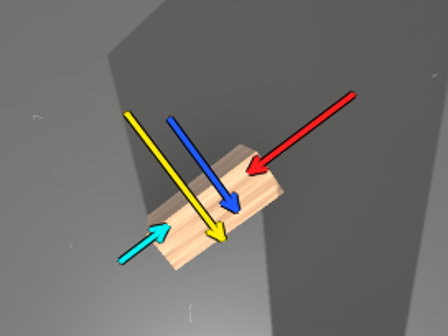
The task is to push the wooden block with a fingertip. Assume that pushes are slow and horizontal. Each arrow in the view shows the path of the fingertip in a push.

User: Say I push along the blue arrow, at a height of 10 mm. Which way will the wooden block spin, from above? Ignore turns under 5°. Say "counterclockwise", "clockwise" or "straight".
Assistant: clockwise
